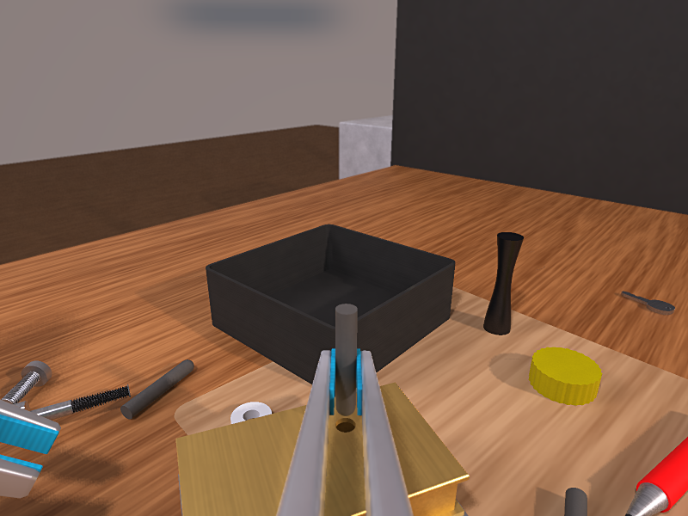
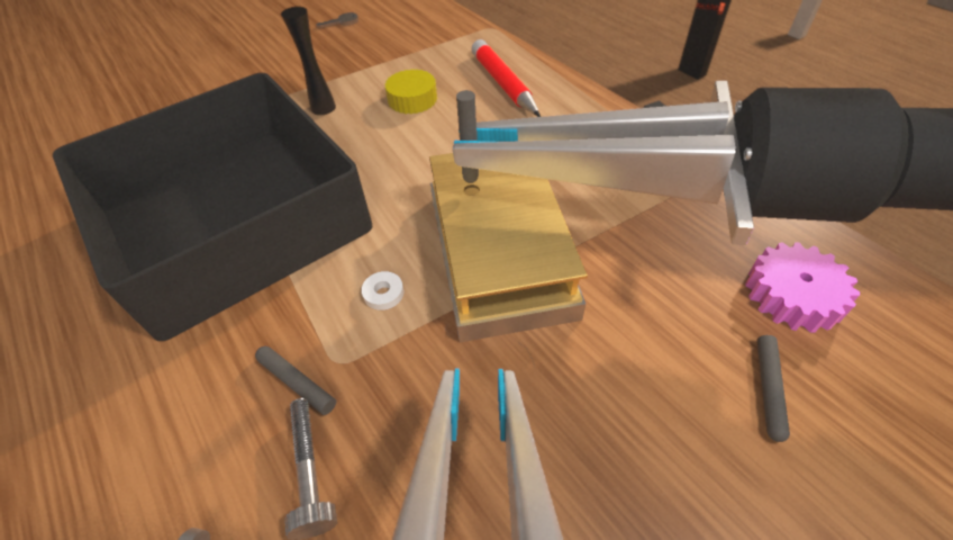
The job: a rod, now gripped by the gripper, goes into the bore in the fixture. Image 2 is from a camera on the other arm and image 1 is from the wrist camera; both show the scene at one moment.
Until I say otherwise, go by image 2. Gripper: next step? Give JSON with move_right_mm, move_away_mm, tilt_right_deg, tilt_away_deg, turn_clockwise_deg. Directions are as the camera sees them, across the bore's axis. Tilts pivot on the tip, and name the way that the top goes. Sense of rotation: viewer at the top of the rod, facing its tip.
{"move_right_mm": 0.1, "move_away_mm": 0.0, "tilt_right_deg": 0, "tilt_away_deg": 0, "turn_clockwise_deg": 0}
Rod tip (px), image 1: (345, 413)
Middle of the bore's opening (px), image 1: (345, 425)
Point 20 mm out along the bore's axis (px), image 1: (345, 387)
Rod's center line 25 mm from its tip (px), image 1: (345, 365)
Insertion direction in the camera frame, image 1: [0.00, 0.92, 0.38]
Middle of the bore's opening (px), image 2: (471, 190)
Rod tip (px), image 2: (470, 181)
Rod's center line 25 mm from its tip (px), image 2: (468, 142)
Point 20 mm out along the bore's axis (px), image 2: (469, 160)
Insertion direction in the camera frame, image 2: [0.04, 0.63, 0.78]
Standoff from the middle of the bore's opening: 6.2 mm
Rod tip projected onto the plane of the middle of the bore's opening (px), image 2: (471, 190)
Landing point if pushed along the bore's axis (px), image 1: (345, 424)
